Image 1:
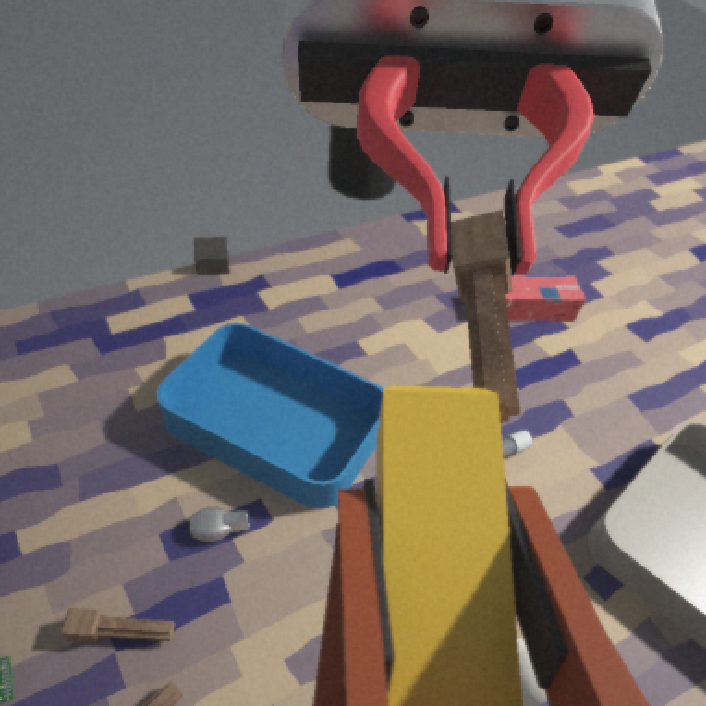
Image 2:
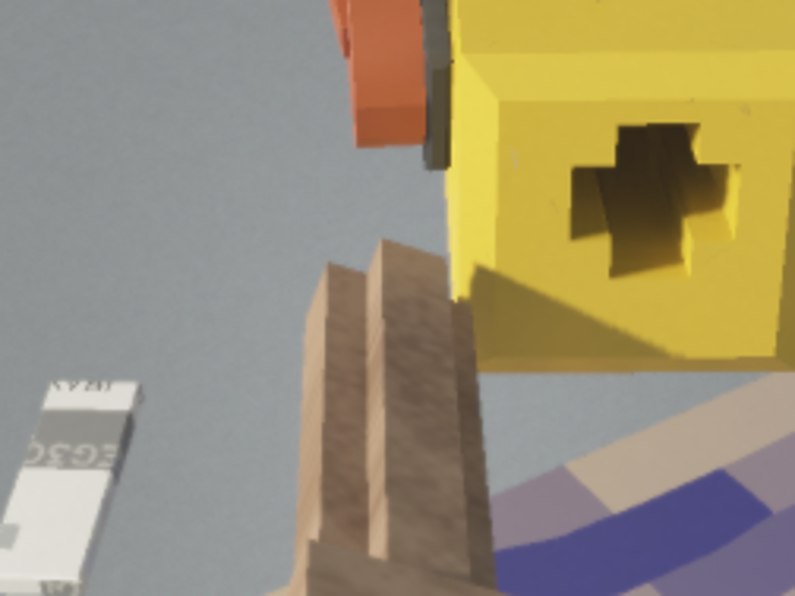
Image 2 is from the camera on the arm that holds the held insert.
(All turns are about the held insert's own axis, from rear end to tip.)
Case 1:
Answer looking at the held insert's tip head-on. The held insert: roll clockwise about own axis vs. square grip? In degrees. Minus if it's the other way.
-20

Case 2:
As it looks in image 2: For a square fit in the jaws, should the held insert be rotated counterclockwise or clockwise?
counterclockwise

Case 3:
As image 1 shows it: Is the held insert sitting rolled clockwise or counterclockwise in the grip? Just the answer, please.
counterclockwise
